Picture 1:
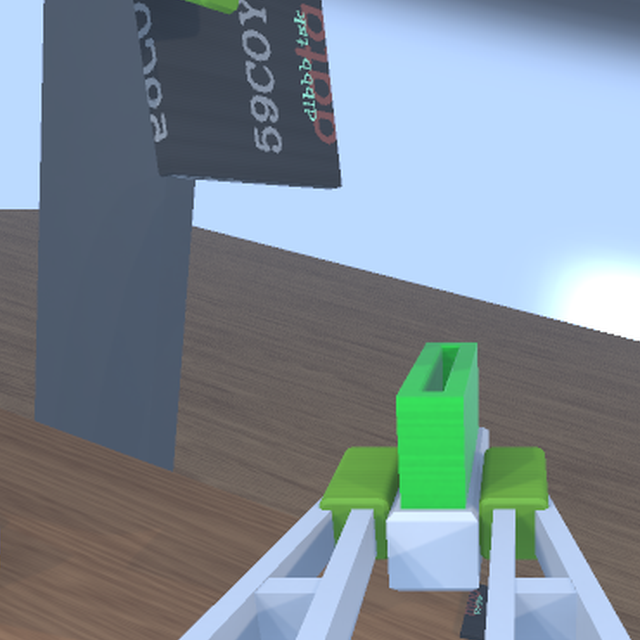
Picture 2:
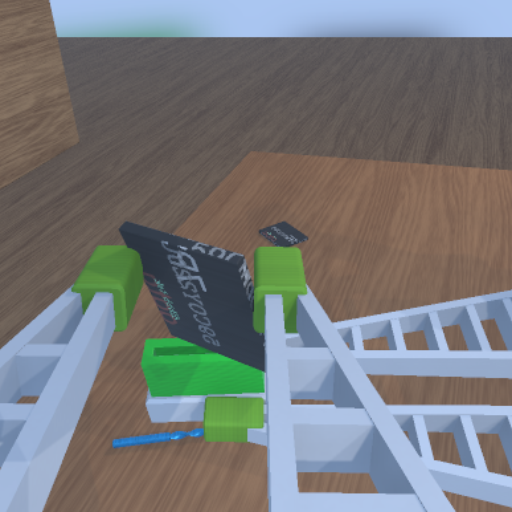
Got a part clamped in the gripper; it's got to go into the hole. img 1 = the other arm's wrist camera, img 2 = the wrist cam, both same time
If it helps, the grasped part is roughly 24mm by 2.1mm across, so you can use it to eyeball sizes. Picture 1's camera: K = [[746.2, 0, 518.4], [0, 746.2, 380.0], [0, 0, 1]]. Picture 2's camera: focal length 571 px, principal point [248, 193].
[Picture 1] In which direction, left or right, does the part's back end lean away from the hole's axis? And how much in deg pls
3° left
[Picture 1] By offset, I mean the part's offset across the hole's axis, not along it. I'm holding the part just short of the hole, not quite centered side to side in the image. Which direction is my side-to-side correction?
Rightward.
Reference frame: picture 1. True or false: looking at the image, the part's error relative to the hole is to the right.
False
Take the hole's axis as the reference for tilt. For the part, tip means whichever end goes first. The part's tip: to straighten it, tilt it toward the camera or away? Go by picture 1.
Away, by 7°.
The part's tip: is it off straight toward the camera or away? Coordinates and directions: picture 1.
Toward, by 7°.
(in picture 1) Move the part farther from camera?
Yes
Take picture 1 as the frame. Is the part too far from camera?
No
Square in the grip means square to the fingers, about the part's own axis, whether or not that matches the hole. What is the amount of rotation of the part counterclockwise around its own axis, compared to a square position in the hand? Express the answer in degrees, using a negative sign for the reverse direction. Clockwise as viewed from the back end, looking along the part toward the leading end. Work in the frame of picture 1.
-28
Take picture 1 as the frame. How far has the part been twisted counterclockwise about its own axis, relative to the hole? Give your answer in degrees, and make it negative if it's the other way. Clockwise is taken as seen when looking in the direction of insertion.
-29
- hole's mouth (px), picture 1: [442, 365]
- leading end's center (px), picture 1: [261, 183]
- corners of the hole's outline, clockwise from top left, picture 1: [441, 345], [459, 345], [443, 390], [420, 390]
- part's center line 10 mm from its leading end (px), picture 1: [249, 90]
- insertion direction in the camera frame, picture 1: [0.00, 0.97, 0.26]
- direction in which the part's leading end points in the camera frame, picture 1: [0.08, 0.99, 0.15]
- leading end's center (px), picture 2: [222, 350]
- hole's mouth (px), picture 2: [201, 349]
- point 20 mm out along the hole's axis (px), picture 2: [189, 293]
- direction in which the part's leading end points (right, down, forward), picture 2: [0.20, 0.73, 0.65]
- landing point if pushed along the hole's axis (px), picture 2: [234, 416]
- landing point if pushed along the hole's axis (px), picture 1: [278, 383]
